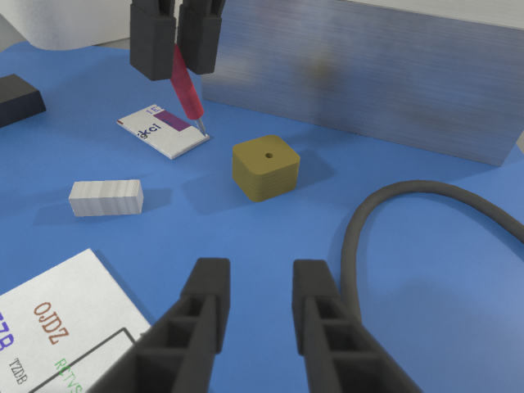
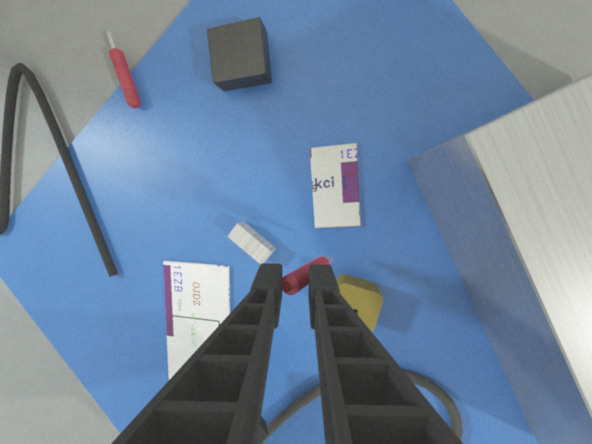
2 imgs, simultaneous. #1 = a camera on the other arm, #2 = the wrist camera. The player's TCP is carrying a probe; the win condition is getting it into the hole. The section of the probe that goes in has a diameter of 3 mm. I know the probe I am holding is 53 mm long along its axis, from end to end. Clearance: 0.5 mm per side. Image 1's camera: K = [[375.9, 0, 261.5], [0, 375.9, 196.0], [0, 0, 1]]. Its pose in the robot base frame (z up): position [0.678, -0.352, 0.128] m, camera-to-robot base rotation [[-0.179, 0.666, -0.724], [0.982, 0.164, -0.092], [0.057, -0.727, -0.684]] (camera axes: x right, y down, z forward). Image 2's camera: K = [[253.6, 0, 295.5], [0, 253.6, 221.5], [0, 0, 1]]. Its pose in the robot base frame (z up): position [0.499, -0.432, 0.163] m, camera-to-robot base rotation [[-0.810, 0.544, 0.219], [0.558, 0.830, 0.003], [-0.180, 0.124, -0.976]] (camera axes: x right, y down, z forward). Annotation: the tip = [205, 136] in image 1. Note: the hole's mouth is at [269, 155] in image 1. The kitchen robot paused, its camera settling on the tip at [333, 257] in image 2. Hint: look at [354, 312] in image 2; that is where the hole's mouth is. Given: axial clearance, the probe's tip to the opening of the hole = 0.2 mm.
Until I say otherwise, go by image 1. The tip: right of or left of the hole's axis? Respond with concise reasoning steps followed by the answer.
Tip at [205, 136], hole at [269, 155]
Gap along the axis ≈ 0.2 mm
Pushed straight in, it lands at [205, 136]
Its miss has a component of 64.2 px left
Scale that way ≈ 2.02 px/mm
Offset = 64.2 / 2.02 = 31.8 mm
So: Left
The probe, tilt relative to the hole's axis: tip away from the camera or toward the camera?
Away
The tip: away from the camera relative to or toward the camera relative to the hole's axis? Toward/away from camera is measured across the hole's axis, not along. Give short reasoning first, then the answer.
Image 1: tip at [205, 136], hole at [269, 155]
Image 2: tip at [333, 257], hole at [354, 312]
Let g be the gap along the axis, d the offset away from image 1's camera, and s the offset to the right in image 1
s ≈ -31.7 mm
In image 1 it looks 6.9 mm out along the axis: 0.8 g + 0.6 d + 0.06 s = 6.9
In image 2 it looks -30.1 mm out along the axis: 0.44 g - 0.58 d + 0.68 s = -30.1
Solving: g = 0.0 mm, d = 14.7 mm
So: Away
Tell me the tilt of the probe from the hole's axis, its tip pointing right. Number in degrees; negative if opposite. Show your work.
Tip at [205, 136]
30 mm back along its center line: [184, 89]
If it were straight, that would be at [202, 80]
The difference has a component of 16.1 px left
At about 2.26 px/mm, that's 16.1 / 2.26 = 7.1 mm
Its rear end leans asin(7.1 / 30) = 14° that way, so its tip points right
So: 14
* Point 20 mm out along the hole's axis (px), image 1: [272, 119]
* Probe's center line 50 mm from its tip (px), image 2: [290, 284]
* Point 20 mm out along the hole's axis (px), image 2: [356, 330]
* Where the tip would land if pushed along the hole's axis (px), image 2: [333, 257]
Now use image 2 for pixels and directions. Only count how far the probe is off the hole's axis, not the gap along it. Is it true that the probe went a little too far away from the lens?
No
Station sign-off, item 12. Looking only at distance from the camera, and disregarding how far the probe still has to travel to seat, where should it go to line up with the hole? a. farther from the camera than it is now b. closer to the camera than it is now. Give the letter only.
a
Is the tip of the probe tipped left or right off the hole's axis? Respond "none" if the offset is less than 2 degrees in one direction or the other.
Right
